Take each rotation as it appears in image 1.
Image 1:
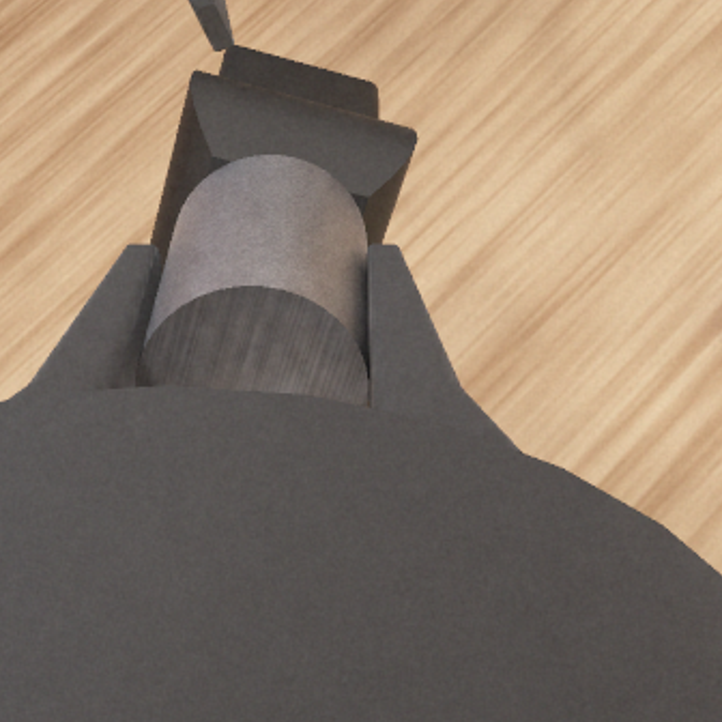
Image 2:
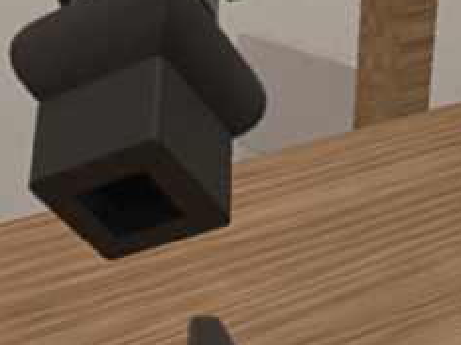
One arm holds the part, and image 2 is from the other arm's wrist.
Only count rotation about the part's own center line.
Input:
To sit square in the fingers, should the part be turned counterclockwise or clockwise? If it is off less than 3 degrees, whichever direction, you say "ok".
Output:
counterclockwise
